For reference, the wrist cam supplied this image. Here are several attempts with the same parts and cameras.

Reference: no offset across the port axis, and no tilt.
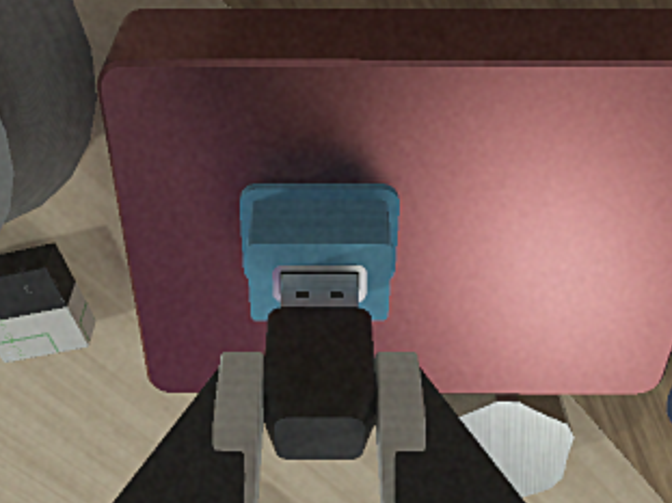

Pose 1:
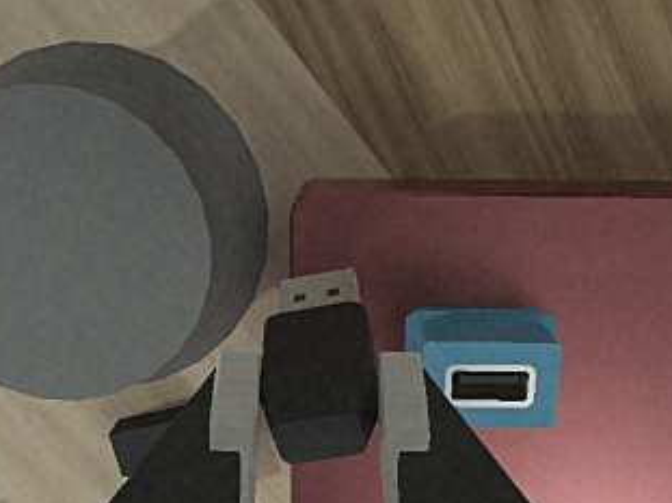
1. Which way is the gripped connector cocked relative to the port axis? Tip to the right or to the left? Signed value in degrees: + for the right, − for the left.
4

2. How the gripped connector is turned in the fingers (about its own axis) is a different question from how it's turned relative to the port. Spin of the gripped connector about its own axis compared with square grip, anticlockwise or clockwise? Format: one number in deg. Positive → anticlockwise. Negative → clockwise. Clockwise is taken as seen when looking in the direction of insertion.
12

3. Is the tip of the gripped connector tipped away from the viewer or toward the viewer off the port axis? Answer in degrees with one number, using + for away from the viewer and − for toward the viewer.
-23

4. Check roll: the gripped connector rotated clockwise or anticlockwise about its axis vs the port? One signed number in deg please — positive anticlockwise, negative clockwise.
12
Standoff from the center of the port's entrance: 1.3 mm

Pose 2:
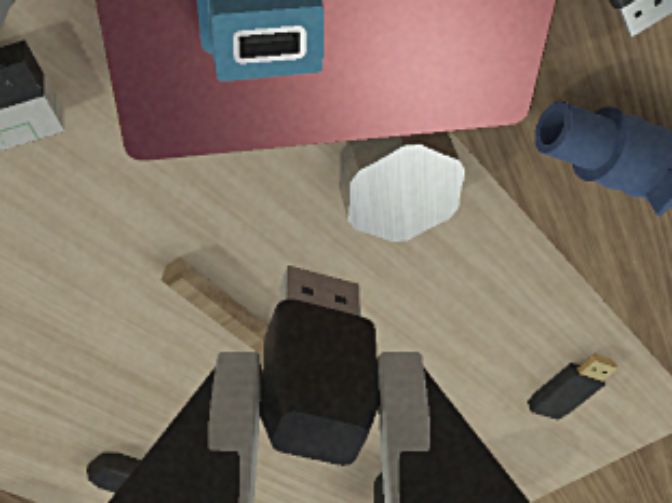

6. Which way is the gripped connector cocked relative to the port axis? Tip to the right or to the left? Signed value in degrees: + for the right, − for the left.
8

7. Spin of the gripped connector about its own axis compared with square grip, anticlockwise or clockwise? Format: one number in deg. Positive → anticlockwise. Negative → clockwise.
-18

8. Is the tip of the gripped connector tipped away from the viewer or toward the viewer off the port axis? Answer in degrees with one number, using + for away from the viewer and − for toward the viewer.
12

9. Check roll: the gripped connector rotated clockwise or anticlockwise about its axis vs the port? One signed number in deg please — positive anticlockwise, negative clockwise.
-18
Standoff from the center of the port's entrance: 67.6 mm

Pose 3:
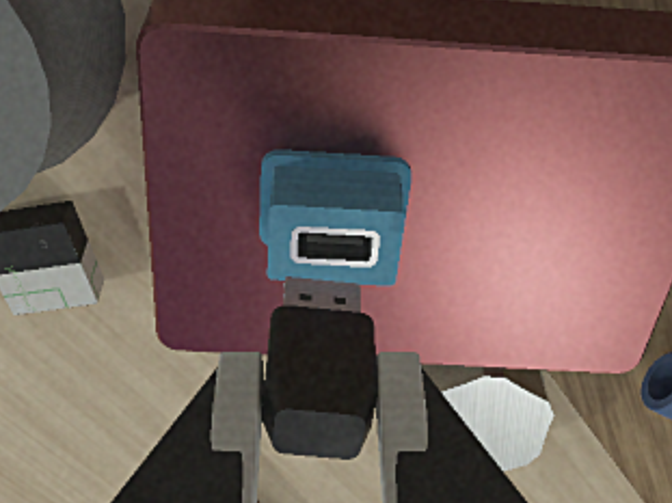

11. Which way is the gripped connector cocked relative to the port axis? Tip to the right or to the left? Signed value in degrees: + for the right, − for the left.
1

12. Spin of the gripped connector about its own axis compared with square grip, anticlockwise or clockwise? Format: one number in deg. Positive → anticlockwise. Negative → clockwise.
-6

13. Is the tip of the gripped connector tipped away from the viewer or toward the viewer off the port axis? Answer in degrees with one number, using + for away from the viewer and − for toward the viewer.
3

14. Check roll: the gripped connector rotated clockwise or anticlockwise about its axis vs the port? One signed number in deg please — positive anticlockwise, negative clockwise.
-2
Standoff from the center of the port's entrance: 11.8 mm

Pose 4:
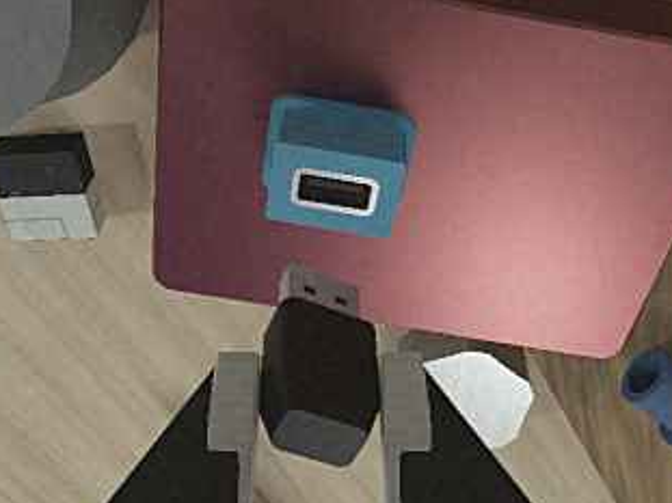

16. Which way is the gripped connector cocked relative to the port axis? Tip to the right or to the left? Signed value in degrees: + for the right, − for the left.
-4

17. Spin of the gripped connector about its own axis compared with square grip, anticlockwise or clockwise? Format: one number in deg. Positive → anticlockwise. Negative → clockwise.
-23

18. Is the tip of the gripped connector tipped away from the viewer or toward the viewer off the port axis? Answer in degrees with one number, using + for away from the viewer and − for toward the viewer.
-1

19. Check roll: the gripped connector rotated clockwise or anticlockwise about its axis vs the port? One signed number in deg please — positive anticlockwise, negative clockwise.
-15
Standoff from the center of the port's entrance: 21.0 mm

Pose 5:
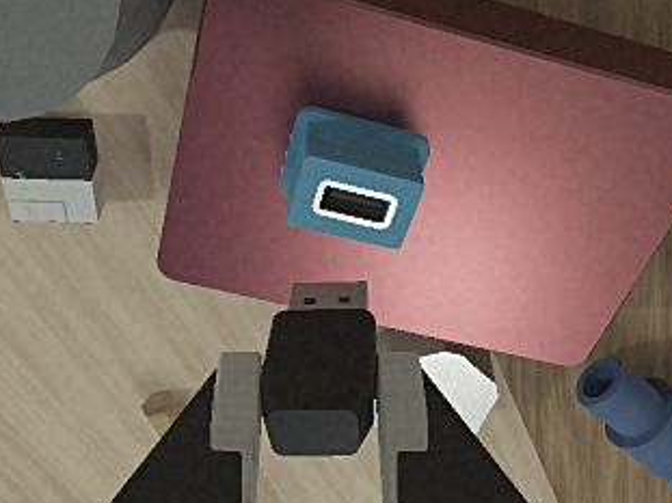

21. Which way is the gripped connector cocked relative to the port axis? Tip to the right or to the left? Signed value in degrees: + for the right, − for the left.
3

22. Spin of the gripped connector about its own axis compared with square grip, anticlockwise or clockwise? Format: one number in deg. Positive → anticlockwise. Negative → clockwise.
4

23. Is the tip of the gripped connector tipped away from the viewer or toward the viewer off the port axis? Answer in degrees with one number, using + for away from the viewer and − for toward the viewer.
5

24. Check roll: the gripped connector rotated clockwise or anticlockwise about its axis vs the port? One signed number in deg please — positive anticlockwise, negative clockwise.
20
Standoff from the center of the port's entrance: 28.3 mm

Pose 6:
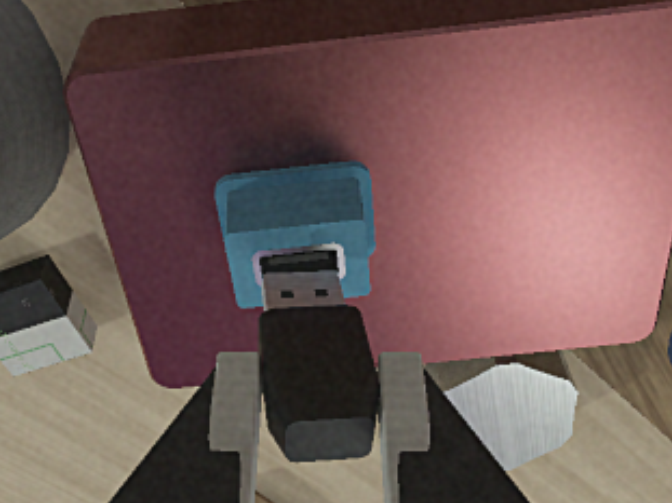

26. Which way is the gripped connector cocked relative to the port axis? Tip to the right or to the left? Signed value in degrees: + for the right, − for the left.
-5

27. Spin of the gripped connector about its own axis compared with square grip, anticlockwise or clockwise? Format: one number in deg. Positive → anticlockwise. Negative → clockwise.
-3

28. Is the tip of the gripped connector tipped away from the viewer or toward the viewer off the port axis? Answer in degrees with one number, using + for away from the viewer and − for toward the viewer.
-1

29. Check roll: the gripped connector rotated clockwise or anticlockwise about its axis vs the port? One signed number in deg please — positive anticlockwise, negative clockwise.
-8
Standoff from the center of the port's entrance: 4.9 mm

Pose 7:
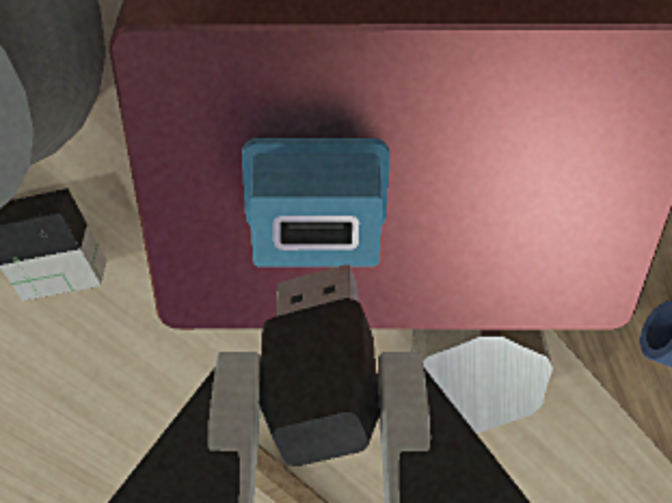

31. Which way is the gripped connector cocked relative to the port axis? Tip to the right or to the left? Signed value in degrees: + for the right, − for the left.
-1

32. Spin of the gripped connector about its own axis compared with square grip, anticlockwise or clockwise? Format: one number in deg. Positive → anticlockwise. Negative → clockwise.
18

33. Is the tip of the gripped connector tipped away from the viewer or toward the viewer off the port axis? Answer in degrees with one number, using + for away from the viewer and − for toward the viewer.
4

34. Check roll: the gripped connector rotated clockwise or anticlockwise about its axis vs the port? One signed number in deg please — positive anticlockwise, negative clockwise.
18
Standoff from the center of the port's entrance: 16.6 mm
